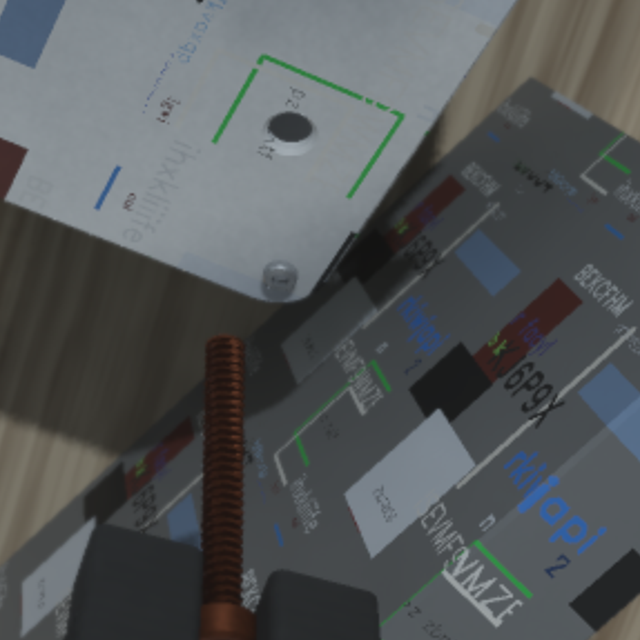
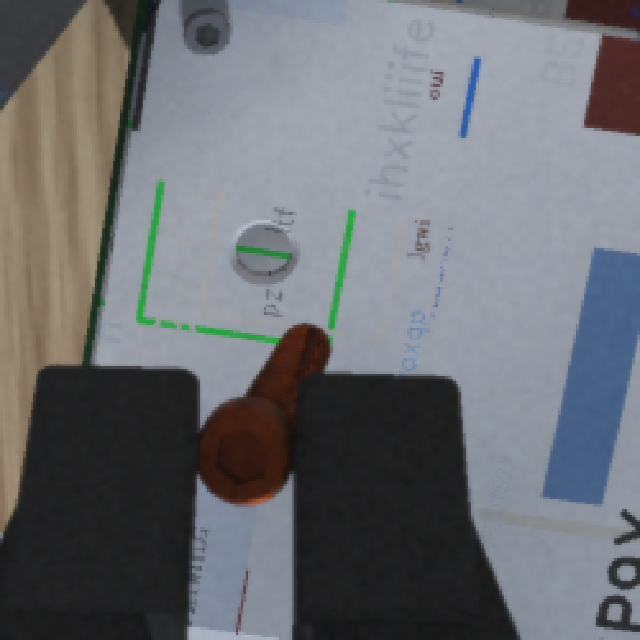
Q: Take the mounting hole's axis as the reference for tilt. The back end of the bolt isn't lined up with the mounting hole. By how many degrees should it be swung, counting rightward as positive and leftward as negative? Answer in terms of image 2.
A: +7.7°
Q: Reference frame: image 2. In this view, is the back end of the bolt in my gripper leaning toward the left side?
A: Yes
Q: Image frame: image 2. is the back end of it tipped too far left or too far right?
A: left
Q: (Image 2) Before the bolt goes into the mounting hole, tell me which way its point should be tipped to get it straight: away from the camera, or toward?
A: Toward
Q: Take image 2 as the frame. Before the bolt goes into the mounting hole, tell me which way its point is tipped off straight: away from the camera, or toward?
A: Away
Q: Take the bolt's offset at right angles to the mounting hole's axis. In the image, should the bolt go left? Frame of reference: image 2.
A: Yes
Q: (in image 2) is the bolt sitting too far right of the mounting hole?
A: yes
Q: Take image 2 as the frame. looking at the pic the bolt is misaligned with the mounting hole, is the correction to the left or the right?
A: to the left
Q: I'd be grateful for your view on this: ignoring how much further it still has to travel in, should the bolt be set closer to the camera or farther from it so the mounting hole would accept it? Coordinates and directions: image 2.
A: farther
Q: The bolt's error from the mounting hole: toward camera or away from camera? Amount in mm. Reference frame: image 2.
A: Toward camera, 5 mm.
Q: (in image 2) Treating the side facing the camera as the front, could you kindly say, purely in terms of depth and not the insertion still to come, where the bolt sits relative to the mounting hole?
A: In front of it
